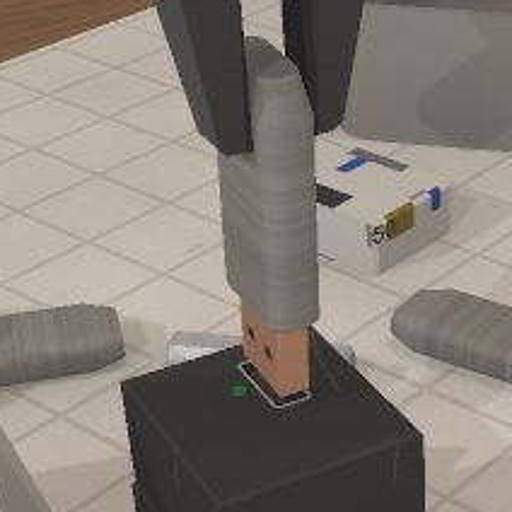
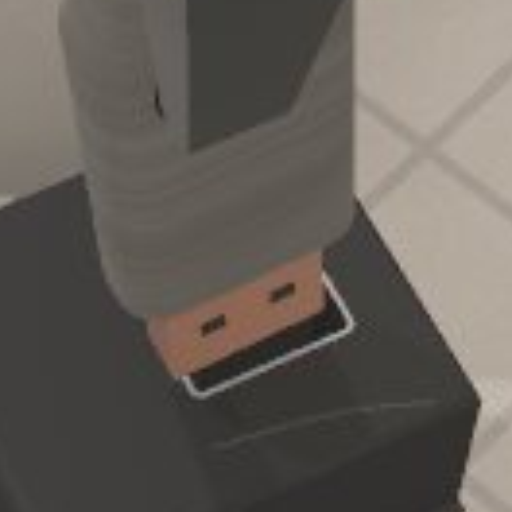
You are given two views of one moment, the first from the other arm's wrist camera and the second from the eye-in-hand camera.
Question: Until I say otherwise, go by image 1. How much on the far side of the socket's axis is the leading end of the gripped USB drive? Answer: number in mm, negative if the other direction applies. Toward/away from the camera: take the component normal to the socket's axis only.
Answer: -1.8

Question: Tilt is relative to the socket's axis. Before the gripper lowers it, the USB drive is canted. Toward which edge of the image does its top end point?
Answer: Right

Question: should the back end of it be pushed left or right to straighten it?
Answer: left

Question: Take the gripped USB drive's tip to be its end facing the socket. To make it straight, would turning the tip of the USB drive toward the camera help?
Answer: Yes

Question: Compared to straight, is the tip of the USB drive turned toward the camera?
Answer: No
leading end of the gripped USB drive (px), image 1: (276, 371)
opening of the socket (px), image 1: (273, 380)
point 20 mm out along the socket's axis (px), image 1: (262, 257)
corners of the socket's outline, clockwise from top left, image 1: (239, 365), (270, 355), (309, 396), (277, 407)
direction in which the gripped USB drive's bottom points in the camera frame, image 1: [-0.05, 0.79, 0.61]
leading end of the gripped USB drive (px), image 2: (235, 321)
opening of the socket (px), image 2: (259, 333)
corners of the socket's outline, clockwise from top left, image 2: (166, 340), (319, 273), (350, 326), (197, 394)
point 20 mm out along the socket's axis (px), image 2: (268, 184)
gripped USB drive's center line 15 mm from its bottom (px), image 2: (226, 216)
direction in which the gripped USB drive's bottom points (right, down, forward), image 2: [0.06, 0.38, 0.92]
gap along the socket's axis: 2.7 mm
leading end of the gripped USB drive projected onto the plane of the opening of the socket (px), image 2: (235, 340)
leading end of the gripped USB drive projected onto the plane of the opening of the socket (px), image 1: (277, 387)
